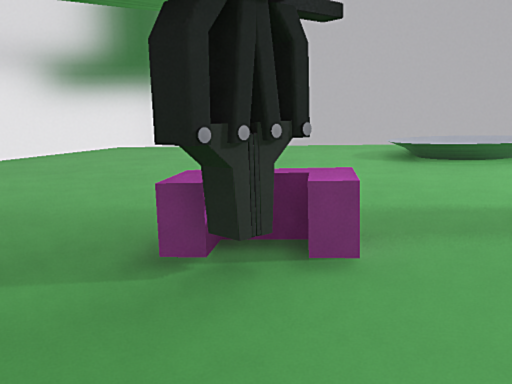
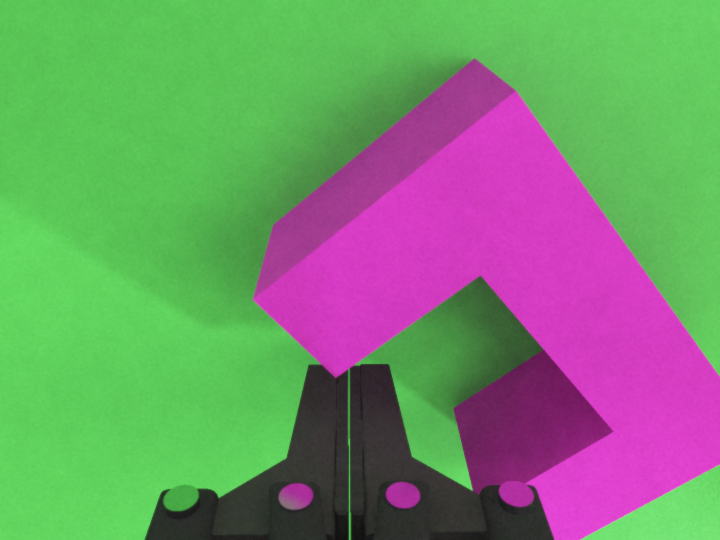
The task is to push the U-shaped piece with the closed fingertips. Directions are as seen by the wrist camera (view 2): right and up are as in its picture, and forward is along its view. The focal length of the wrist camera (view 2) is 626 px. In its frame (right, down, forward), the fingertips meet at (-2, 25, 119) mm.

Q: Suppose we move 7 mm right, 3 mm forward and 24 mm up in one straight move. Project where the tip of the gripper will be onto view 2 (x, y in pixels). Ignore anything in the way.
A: (384, 277)

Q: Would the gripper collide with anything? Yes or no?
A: Yes

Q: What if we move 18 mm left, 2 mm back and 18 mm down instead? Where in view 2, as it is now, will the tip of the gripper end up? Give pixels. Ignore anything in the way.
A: (251, 501)

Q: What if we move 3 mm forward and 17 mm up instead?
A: (349, 309)

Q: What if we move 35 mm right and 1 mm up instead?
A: (533, 394)

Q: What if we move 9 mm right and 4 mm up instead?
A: (397, 381)
